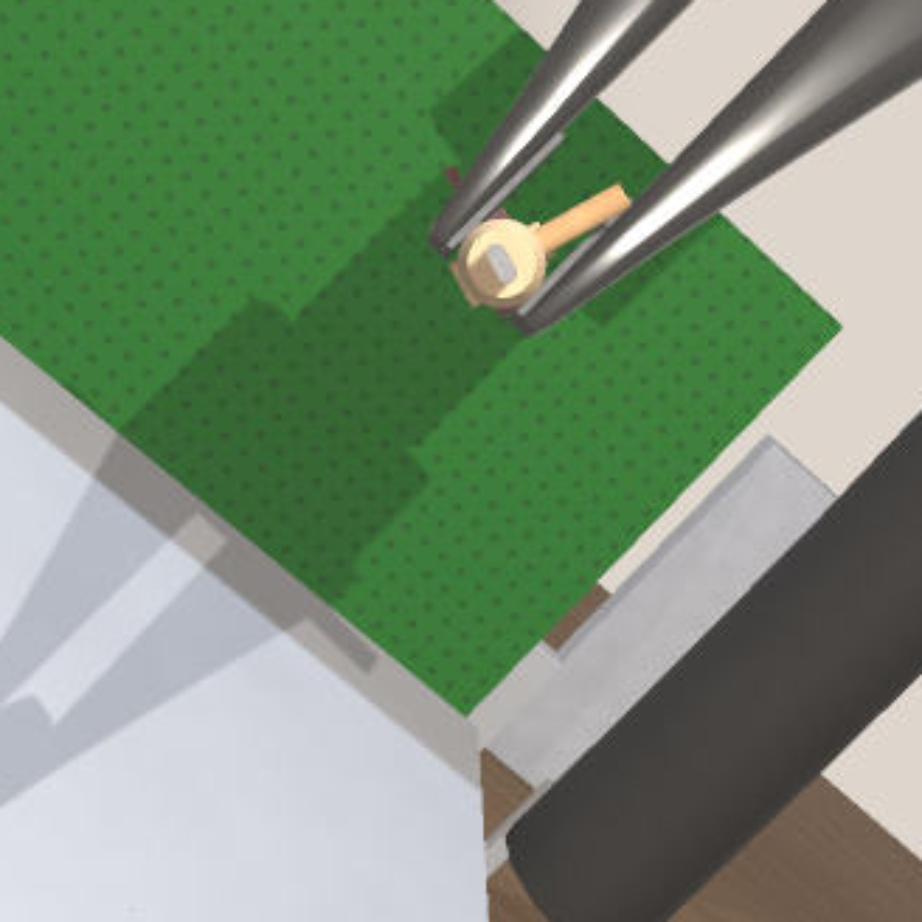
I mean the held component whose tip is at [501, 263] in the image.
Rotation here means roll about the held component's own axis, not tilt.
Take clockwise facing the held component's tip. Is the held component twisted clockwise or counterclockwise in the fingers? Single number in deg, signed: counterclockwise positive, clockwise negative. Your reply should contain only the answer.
-17
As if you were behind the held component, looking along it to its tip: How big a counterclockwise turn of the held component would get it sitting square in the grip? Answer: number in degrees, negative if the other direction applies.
-17
